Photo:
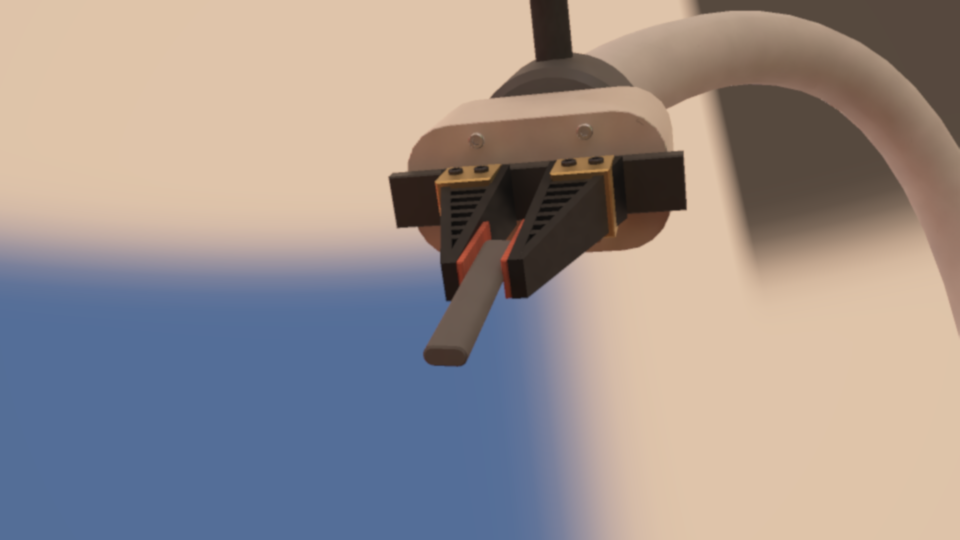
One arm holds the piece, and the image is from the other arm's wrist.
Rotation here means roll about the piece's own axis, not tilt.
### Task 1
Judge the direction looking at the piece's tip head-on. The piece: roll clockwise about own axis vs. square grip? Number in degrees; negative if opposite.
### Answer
5
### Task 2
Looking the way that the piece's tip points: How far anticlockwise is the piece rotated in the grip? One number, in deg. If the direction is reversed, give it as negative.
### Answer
5
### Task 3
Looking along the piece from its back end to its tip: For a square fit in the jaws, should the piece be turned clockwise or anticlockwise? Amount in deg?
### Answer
clockwise, 5 degrees
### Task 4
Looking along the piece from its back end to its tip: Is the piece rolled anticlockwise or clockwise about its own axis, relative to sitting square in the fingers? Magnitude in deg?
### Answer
anticlockwise, 5 degrees
